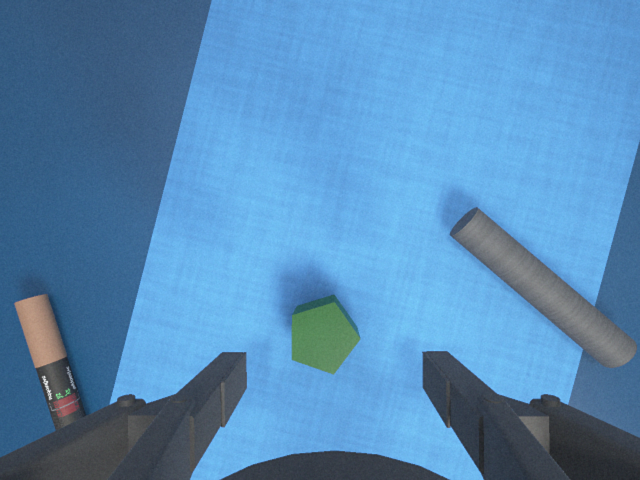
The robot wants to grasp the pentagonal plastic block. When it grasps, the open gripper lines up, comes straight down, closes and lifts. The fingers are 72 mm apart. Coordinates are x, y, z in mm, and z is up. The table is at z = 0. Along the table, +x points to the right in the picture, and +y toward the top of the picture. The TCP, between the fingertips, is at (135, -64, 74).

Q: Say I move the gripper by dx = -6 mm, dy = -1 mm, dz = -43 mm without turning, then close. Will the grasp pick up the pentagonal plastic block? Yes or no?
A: No

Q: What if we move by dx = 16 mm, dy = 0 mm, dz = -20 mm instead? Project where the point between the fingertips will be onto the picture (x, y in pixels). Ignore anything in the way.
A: (367, 354)

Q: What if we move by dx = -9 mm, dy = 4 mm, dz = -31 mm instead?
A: (315, 338)

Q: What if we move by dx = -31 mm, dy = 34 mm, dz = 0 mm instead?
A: (259, 286)

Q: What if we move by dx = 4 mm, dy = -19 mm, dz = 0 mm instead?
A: (343, 415)
